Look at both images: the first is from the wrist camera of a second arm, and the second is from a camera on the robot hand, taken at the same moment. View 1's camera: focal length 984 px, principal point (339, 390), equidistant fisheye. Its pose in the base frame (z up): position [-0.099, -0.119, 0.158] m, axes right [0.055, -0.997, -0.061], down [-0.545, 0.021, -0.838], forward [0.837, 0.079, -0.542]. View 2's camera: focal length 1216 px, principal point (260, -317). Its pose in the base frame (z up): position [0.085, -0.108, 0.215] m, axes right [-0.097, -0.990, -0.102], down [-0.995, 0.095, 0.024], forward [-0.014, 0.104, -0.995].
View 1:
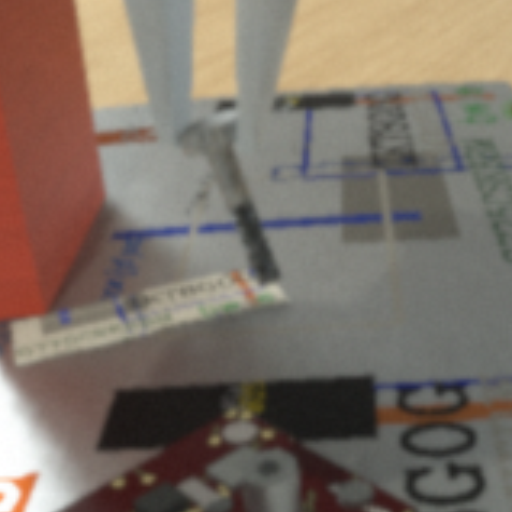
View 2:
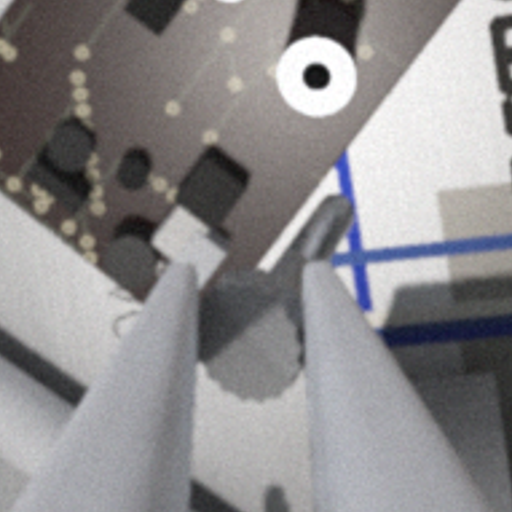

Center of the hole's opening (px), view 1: (268, 467)
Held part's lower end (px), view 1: (269, 280)
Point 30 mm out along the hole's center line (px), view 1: (248, 310)
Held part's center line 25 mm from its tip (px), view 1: (209, 125)
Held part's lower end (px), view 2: (337, 211)
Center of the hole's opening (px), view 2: (316, 76)
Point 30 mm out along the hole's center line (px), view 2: (300, 174)
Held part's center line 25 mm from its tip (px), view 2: (247, 340)
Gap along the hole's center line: 3.56 cm
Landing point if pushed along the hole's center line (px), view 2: (348, 86)
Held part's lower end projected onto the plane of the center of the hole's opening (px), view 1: (290, 473)
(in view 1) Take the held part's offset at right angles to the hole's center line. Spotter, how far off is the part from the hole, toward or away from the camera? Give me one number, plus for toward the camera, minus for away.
+2.2 mm
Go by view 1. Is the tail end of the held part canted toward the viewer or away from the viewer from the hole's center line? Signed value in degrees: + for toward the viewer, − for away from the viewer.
-4
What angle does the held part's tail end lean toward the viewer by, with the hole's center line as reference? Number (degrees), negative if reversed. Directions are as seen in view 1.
-4
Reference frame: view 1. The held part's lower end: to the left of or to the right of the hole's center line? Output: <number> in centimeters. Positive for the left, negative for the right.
-0.37
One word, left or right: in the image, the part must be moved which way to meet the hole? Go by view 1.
left
